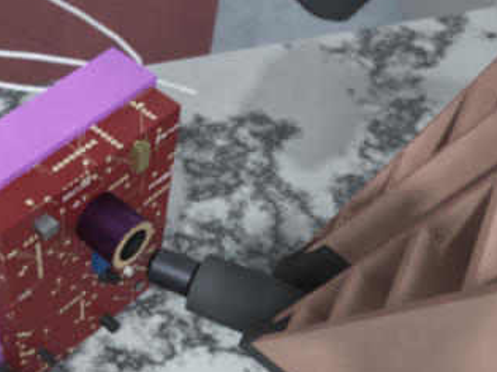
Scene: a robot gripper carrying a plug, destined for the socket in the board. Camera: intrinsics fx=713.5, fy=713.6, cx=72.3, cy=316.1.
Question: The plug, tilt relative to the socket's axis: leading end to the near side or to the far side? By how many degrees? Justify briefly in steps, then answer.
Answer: If it were straight, the plug would be seen about 68° from end-on
It's seen about 77° from end-on
Its back end leans 77 - 68 = 9° to the far side, so its leading end points to the near side
=> 9 degrees to the near side

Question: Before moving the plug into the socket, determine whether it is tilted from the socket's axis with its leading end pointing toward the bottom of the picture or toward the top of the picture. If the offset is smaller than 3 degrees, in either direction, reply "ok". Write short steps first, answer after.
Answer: Leading end at (151, 262)
30 mm back along its center line: (253, 304)
If it were straight, that would be at (235, 329)
The difference has a component of 31.0 px toward the top of the picture
At about 3.85 px/mm, that's 31.0 / 3.85 = 8.1 mm
Its back end leans asin(8.1 / 30) = 16° that way, so its leading end points toward the bottom of the picture
=> Down
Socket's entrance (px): (133, 245)
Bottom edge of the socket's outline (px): (120, 260)
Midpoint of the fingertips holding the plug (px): (286, 323)
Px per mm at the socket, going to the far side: 1.4
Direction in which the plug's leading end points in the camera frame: [-0.87, -0.39, 0.29]
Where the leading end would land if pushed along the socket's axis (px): (132, 248)
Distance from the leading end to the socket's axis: 1.3 mm
